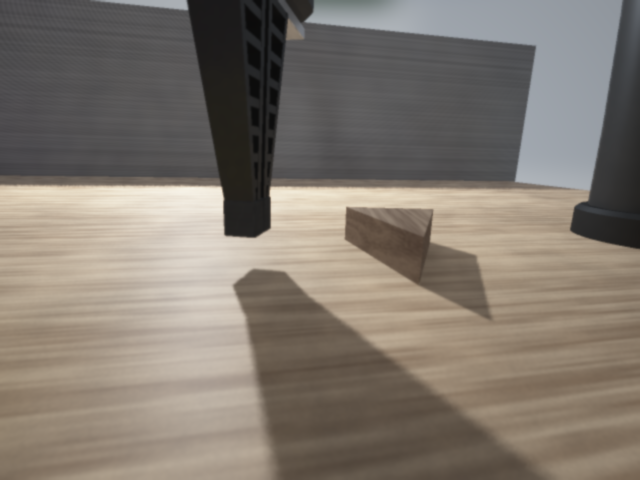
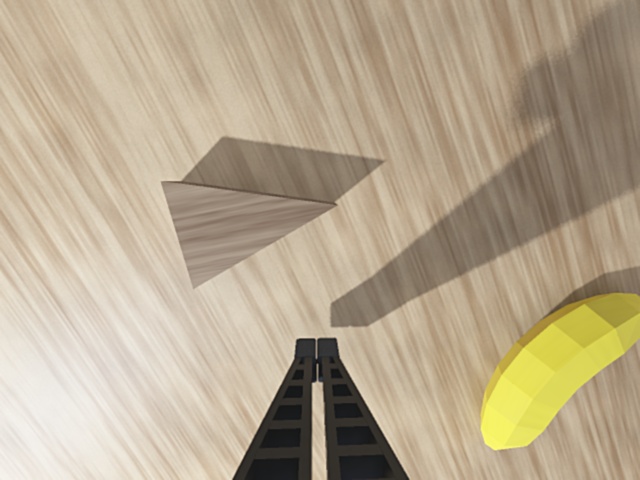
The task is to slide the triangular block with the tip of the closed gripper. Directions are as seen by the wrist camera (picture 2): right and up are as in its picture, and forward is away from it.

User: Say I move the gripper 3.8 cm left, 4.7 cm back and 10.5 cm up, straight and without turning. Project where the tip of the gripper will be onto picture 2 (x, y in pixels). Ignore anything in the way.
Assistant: (209, 110)

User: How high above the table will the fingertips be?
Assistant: 3.9 cm

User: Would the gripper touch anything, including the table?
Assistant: No.

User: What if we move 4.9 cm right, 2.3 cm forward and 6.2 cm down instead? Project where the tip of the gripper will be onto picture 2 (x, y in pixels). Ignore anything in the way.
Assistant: (398, 438)

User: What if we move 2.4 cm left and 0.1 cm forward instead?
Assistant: (270, 349)

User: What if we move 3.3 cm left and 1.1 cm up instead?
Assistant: (253, 328)
